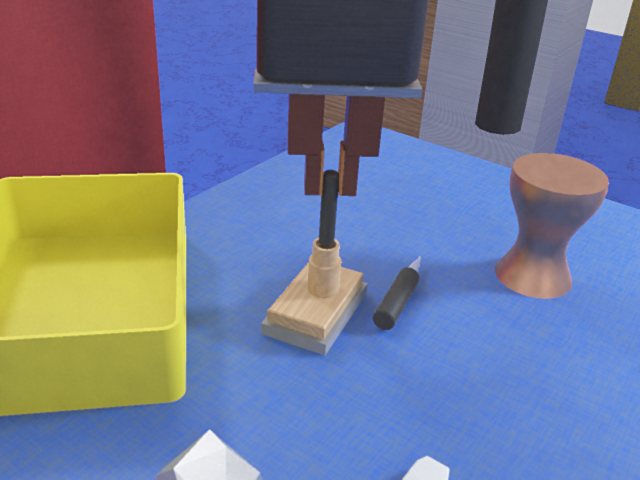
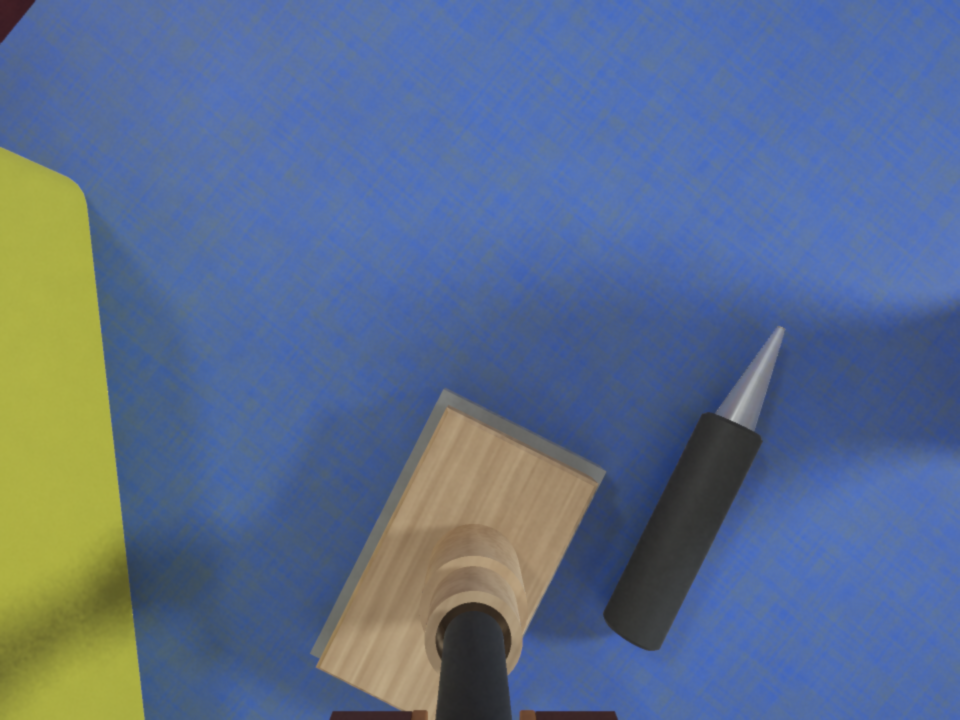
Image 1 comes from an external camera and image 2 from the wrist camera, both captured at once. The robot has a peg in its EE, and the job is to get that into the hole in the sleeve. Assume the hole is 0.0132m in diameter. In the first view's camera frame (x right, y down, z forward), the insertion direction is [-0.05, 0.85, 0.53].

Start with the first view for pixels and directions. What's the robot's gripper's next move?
It's lined up and straight, so slide it straight in.
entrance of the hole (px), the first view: [326, 243]
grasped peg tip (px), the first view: [326, 243]
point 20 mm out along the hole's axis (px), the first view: [328, 216]
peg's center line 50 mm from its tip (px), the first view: [331, 173]
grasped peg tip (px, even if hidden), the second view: [473, 637]
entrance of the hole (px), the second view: [473, 640]
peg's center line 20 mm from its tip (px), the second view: [473, 702]
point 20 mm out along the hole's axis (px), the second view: [473, 705]
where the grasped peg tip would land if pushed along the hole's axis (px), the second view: [473, 637]
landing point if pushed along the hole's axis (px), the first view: [326, 243]
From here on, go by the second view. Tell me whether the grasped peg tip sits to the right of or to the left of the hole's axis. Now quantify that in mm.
0.0 mm
